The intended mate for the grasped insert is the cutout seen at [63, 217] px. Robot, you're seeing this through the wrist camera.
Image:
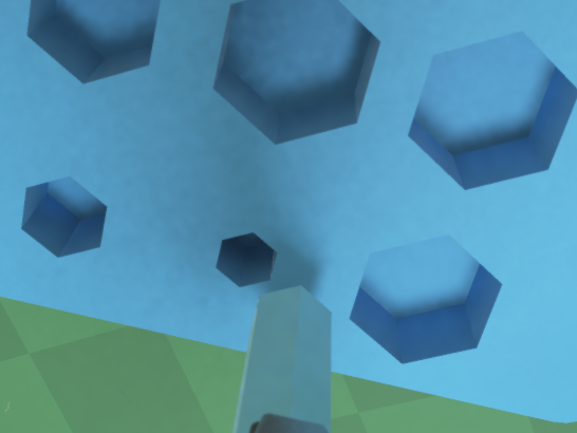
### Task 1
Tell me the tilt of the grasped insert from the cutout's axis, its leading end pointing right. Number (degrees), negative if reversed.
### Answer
1
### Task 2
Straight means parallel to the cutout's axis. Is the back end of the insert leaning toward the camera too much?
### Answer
Yes
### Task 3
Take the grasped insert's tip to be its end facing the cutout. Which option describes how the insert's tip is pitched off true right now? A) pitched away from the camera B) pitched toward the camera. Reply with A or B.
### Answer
A
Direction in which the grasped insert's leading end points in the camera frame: [0.06, -0.38, 0.92]
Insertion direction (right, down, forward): [0.05, -0.42, 0.91]
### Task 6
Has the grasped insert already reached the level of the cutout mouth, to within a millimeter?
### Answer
No
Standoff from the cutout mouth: 11.1 mm
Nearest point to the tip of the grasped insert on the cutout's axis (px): (45, 245)
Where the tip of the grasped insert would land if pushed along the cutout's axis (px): (293, 286)
